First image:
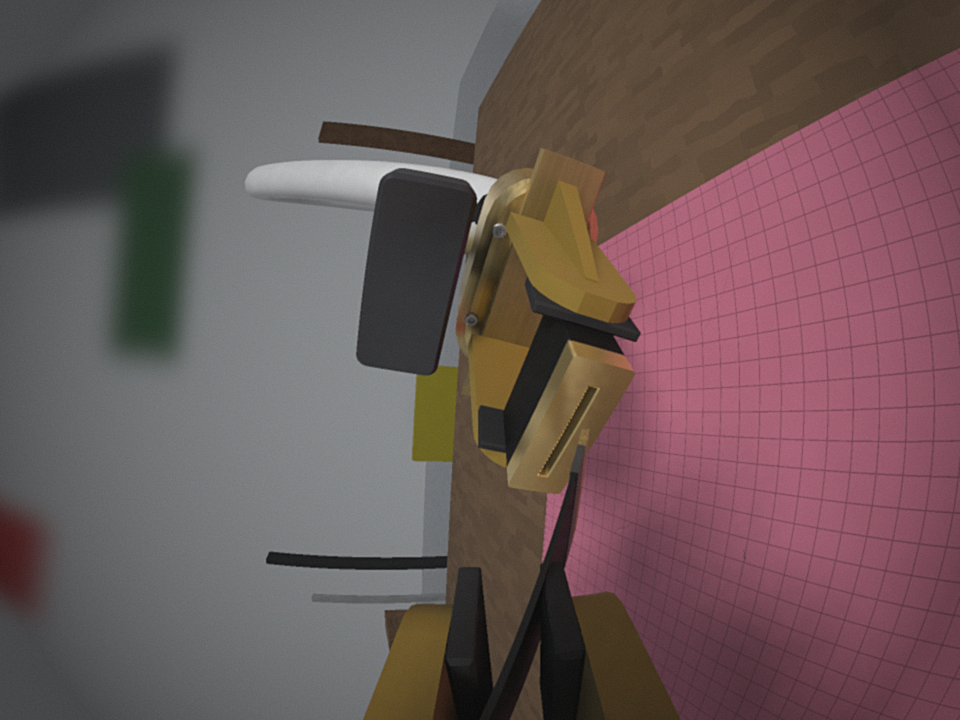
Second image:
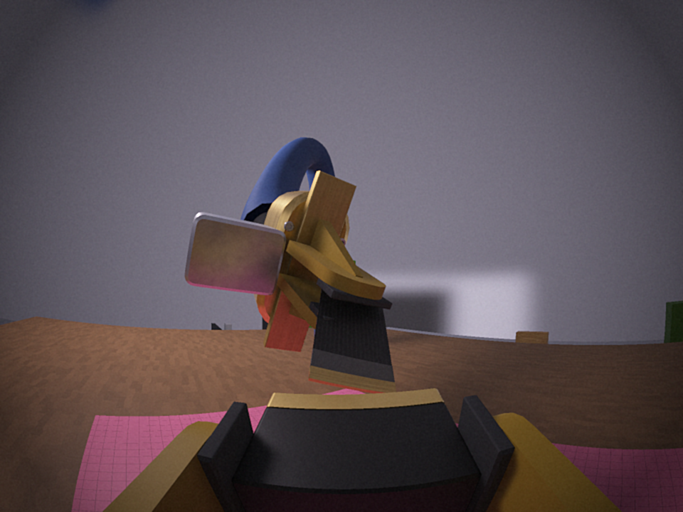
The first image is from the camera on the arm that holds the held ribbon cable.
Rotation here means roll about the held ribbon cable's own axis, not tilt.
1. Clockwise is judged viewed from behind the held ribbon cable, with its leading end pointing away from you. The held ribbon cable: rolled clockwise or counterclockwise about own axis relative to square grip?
Clockwise
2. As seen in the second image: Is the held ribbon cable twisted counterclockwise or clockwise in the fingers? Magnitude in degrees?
Counterclockwise, 2°
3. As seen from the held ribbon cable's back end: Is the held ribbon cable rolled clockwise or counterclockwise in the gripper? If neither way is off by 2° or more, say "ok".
ok
